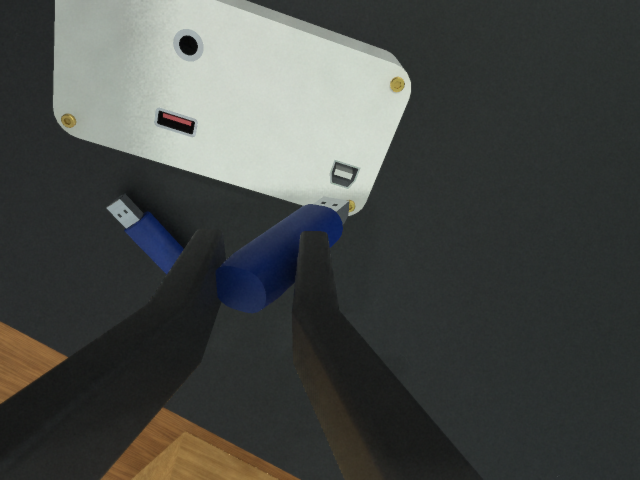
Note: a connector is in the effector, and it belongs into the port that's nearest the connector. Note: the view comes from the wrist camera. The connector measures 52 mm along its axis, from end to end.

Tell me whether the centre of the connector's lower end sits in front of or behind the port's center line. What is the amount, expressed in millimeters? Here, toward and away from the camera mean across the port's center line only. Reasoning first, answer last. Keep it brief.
Tip at (336, 210), port at (343, 175)
Gap along the axis ≈ 32.7 mm
Pushed straight in, it lands at (335, 168)
Its miss has a component of 7.1 px toward the viewer
Scale that way ≈ 2.63 px/mm
Offset = 7.1 / 2.63 = 2.7 mm
Answer: in front, 2.7 mm

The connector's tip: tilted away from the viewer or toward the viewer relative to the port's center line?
away

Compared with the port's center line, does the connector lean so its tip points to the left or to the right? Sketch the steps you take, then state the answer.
Tip at (336, 210)
50 mm back along its center line: (244, 285)
If it were straight, that would be at (337, 324)
The difference has a component of 91.9 px to the left
At about 5.0 px/mm, that's 91.9 / 5.0 = 18.4 mm
Its rear end leans asin(18.4 / 50) = 22° that way, so its tip points to the right
Answer: right

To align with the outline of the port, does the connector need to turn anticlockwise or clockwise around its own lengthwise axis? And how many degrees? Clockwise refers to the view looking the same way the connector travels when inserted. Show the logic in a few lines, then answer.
Across its tip, its midline runs from (323, 207) to (348, 212)
Matched to the port, that would run from (324, 204) to (348, 216)
So it's rolled about 17° anticlockwise
Answer: clockwise, 17°
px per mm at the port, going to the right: 2.8
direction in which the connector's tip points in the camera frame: [0.40, -0.36, 0.85]
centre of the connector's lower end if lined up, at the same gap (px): (345, 218)
